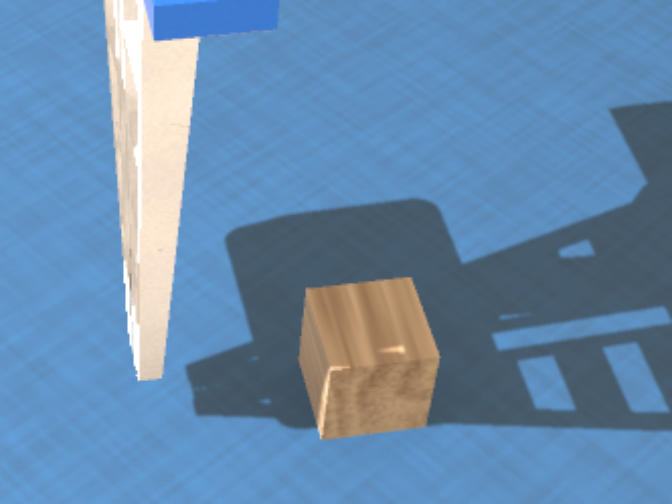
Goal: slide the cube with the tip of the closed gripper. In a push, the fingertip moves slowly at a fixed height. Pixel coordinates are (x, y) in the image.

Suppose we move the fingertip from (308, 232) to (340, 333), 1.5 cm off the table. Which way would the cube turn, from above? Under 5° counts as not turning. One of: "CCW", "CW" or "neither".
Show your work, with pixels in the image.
In the image, it goes mostly down.
The center of mass is at (366, 358). Projected to the push's height, it's at (368, 345).
The push's line passes left of the center of mass.
Pushing down, left of the center of mass, turns it counterclockwise.
Answer: CCW
